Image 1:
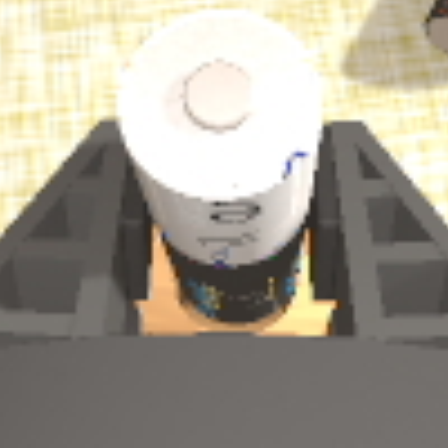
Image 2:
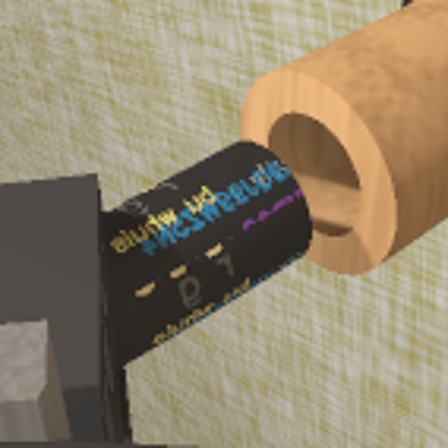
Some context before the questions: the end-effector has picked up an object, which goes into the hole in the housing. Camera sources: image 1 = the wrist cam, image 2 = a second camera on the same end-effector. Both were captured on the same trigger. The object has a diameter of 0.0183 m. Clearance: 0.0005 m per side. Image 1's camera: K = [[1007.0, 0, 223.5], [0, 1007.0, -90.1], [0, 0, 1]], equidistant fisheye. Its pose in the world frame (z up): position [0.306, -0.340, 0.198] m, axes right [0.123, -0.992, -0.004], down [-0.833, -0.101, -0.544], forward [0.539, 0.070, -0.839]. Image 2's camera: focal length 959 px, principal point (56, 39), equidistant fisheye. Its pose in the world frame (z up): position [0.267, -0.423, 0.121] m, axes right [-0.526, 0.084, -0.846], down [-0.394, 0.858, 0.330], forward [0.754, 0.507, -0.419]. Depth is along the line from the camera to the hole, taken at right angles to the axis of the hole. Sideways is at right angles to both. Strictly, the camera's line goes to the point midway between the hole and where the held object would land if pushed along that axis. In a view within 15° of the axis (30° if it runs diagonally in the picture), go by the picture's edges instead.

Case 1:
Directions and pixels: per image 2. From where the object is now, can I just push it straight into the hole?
Yes. It's lined up and straight, so slide it straight in.
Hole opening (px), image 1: (235, 276)
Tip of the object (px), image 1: (237, 264)
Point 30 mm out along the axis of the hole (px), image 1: (237, 227)
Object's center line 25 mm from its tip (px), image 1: (232, 220)
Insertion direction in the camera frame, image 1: [0.00, 0.54, 0.84]
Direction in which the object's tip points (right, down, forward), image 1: [0.04, 0.55, 0.84]
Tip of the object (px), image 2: (268, 199)
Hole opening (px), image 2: (312, 175)
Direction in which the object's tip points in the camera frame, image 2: [0.84, -0.36, 0.40]
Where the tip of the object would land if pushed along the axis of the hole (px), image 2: (313, 174)
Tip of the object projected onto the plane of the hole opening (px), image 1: (236, 276)
